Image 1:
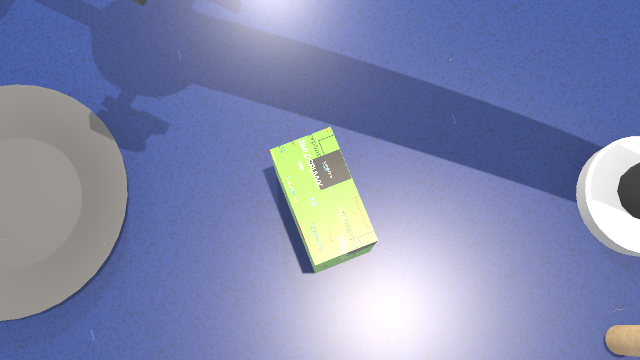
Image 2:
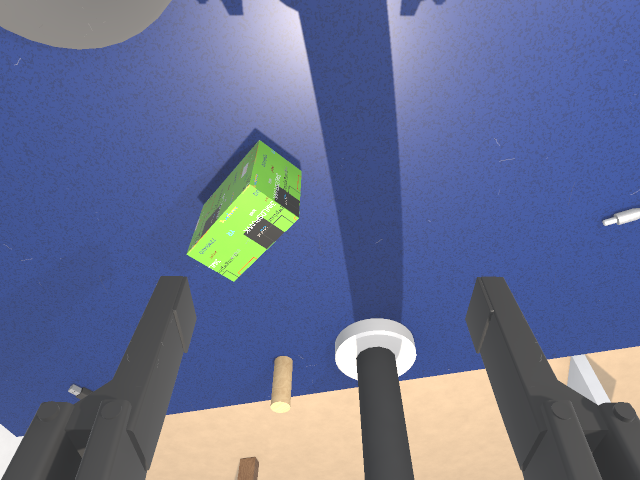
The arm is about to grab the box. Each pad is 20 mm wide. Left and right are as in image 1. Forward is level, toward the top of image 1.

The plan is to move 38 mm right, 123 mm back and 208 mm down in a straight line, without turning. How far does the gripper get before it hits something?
About 196 mm
